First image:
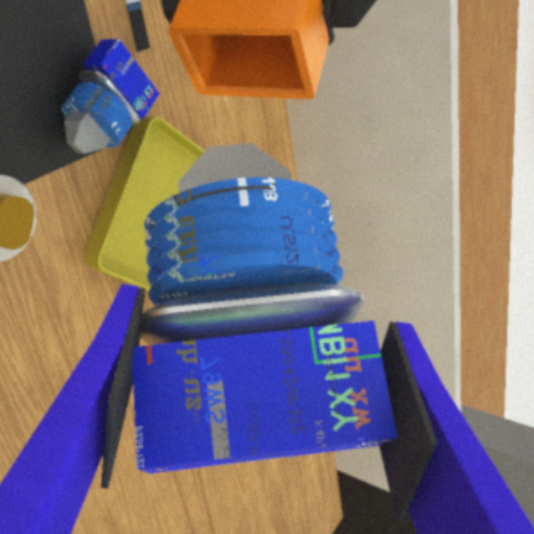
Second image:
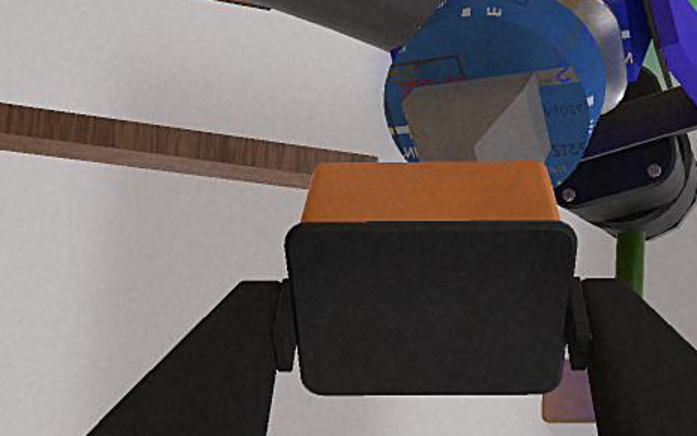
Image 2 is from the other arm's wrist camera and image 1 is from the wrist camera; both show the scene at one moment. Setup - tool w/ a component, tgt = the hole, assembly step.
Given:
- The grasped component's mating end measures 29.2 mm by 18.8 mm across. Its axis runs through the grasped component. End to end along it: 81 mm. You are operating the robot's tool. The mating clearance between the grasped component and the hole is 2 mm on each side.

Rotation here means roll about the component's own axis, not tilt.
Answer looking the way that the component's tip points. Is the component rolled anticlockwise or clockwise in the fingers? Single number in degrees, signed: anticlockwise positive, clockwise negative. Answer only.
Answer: 7
